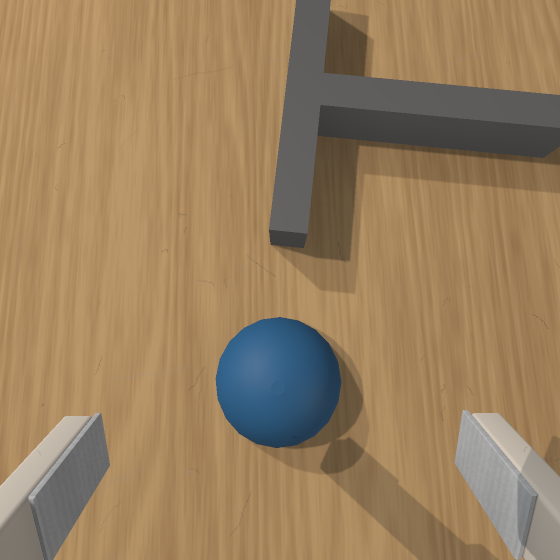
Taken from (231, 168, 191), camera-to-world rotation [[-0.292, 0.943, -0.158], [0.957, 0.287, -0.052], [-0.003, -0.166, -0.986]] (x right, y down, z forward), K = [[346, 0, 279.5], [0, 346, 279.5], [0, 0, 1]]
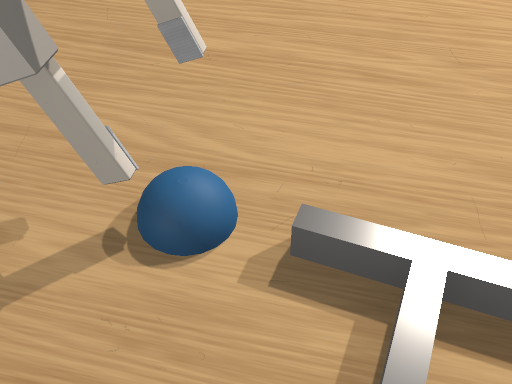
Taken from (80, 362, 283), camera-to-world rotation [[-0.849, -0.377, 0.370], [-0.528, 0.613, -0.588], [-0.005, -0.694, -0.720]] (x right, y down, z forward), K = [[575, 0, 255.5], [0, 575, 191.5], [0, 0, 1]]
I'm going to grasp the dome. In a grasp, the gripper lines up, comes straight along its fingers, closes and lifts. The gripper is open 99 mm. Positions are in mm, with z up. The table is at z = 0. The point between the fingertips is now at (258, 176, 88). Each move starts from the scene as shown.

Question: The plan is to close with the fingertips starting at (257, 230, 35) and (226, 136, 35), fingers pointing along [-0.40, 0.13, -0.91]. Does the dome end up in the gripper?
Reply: No.

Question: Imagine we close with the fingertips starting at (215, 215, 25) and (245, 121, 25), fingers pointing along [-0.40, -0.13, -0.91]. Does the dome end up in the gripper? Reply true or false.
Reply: false

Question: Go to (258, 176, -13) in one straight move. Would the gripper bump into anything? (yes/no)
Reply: yes

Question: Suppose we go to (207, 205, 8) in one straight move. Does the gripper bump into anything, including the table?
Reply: Yes
